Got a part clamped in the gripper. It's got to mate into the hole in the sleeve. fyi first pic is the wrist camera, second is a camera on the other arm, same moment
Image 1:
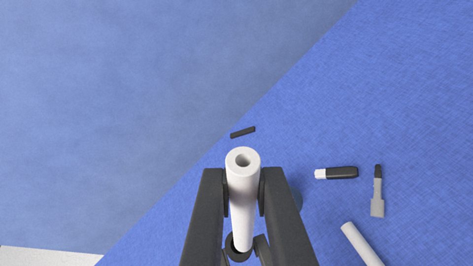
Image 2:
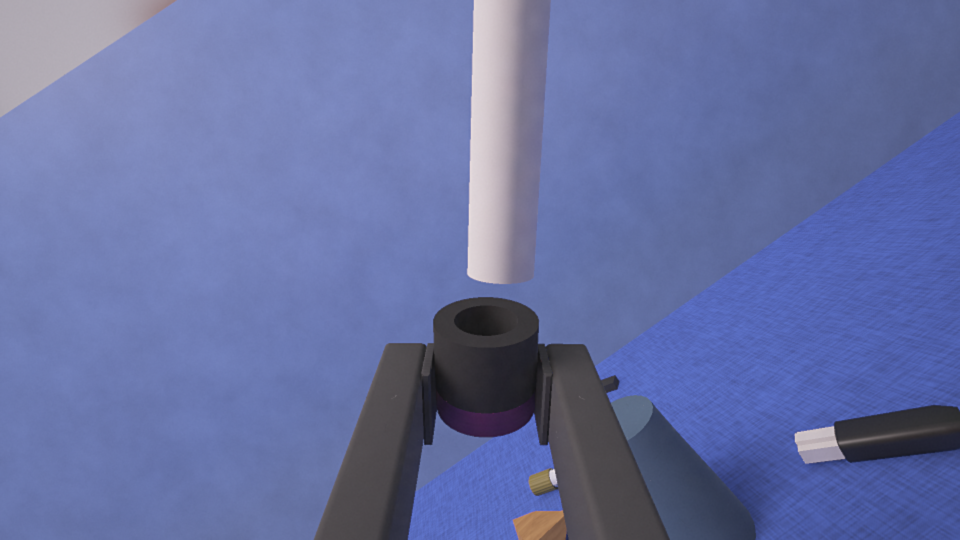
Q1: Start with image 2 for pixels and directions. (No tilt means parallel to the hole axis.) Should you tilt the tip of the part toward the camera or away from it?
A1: away
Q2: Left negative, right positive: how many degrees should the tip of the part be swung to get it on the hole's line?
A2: 1.6°
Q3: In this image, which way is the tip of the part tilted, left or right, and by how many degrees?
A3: Left, 1.6 degrees
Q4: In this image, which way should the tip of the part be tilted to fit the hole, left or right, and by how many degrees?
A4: Right, 1.6 degrees
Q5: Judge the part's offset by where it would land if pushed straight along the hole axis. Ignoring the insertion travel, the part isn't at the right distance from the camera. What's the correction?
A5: Move it farther from the camera.
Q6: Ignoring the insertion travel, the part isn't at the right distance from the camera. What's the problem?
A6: It's too close to the camera.
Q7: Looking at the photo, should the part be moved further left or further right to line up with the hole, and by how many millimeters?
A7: Further left, 3.3 mm
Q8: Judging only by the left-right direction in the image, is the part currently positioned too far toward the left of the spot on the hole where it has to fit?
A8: No
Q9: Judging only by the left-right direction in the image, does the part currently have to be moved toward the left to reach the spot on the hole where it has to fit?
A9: Yes
